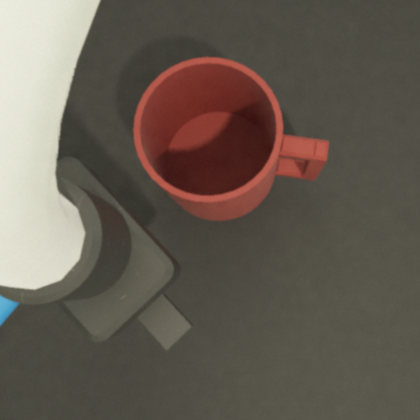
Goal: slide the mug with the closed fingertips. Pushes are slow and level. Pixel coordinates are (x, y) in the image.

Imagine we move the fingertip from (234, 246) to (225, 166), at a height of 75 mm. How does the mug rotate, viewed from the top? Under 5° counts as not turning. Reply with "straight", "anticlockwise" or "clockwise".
straight
